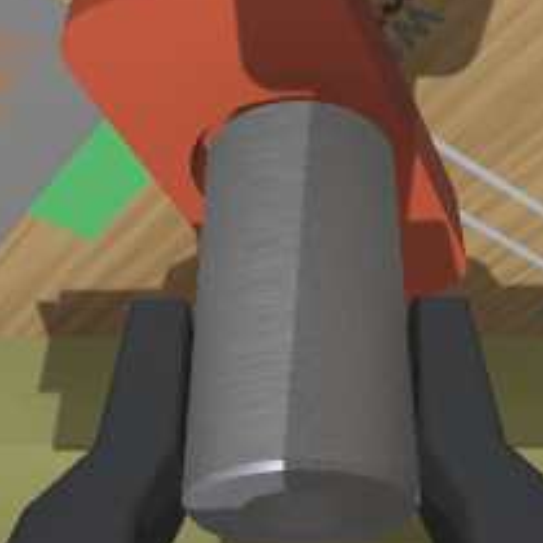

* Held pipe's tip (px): [300, 165]
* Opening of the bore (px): [282, 169]
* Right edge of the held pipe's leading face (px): [393, 166]
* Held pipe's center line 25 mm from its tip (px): [300, 299]
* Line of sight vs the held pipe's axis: 50°
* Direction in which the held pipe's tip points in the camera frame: [-0.01, -0.81, 0.59]
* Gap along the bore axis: 3.7 mm
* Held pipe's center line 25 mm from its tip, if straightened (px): [300, 291]
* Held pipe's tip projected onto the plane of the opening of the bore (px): [300, 149]

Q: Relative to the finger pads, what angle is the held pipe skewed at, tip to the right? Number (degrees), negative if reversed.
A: 0

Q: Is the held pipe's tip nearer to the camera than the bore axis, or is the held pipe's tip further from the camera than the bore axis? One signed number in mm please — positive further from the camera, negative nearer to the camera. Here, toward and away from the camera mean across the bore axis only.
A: -4.7

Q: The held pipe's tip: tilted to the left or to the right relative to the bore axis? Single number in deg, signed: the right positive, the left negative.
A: 0

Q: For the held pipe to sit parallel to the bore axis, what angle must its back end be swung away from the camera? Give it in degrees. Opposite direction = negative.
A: -5

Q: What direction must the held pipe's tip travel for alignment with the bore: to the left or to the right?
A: Left

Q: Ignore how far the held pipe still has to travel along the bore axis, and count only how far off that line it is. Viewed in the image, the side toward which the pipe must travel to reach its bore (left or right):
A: Left
